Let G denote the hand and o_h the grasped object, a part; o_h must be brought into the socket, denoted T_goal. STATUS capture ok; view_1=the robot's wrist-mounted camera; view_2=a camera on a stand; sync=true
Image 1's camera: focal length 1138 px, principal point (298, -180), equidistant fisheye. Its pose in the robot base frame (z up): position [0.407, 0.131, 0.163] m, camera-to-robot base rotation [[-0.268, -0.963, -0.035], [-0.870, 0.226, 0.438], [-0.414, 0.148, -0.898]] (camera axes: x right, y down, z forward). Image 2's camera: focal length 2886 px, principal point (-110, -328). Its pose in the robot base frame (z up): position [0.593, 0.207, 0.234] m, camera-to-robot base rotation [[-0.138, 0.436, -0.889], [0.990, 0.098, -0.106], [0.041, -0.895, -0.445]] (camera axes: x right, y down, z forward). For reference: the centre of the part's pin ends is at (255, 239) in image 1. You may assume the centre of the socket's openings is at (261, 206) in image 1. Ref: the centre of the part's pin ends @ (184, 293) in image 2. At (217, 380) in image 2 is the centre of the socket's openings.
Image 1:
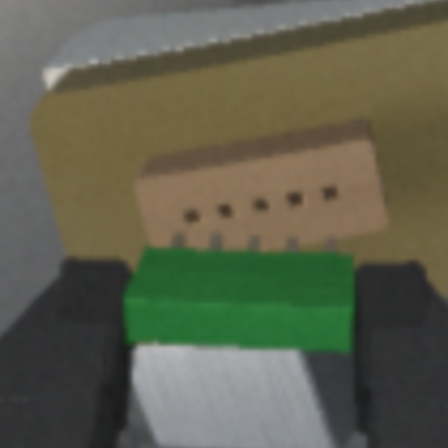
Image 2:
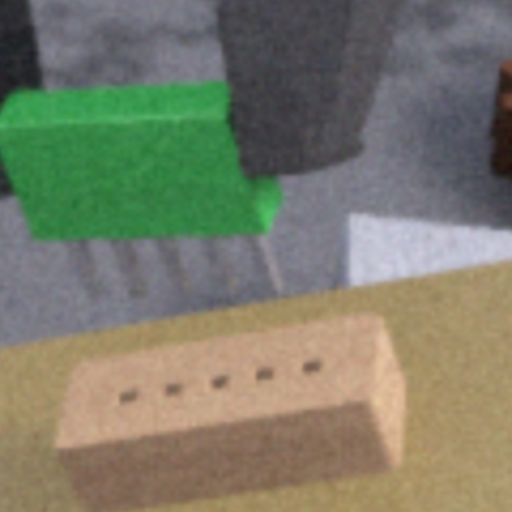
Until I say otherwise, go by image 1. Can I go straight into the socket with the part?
No. Turn the part 12° counterclockwise, as seen from its back end. Then slide it straight in.
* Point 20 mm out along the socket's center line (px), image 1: (252, 267)
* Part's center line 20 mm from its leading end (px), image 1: (240, 310)
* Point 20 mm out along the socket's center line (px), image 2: (156, 227)
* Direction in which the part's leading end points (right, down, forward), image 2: [0.33, 0.88, 0.35]
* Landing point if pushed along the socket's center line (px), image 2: (218, 379)
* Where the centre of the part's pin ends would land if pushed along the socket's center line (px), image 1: (260, 206)
